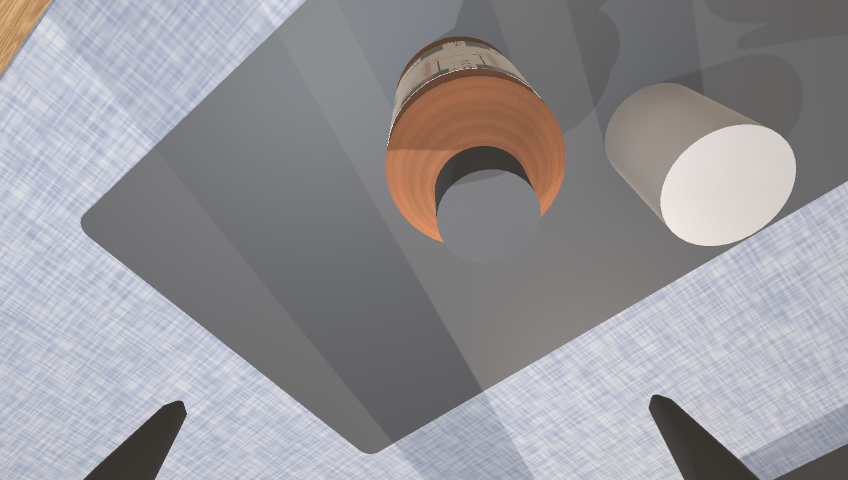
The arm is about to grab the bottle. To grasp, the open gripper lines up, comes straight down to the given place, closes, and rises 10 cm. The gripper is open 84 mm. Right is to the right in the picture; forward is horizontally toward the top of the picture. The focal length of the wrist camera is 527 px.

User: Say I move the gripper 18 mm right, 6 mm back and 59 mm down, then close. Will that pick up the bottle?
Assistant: No

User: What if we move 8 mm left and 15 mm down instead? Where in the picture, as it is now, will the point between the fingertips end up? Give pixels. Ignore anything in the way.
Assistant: (378, 350)

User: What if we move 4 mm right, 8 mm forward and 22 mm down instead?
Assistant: (438, 298)
